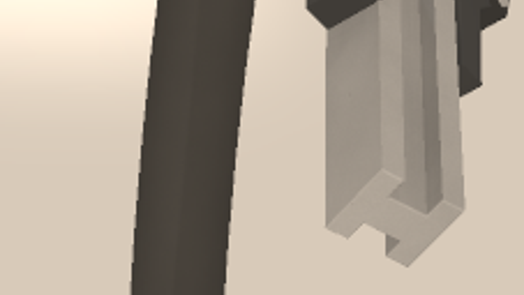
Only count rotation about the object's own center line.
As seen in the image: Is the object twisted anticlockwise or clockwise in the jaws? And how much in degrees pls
Anticlockwise, 19 degrees
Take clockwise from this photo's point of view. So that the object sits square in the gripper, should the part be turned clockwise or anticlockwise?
Clockwise
